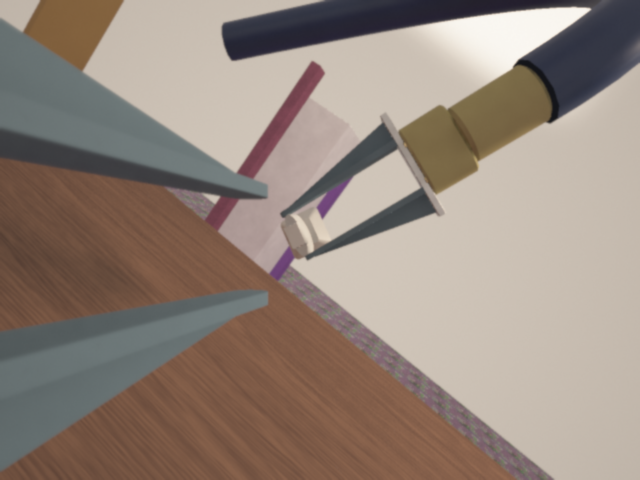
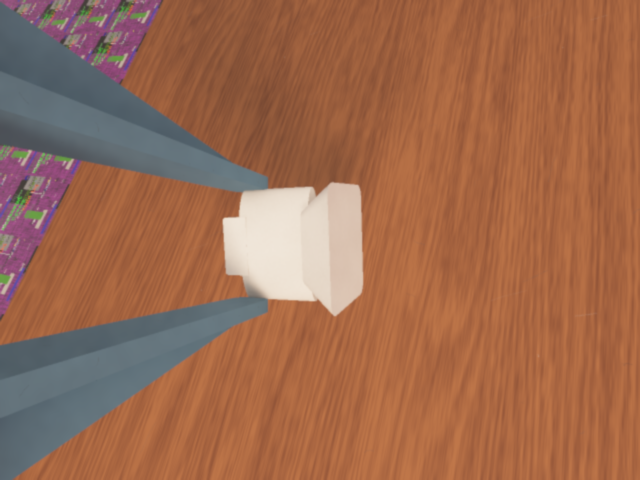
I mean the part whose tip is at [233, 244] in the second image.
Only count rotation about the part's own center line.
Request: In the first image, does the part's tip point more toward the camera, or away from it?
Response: toward

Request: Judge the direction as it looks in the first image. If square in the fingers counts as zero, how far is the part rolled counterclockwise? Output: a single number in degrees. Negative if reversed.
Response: -6.1
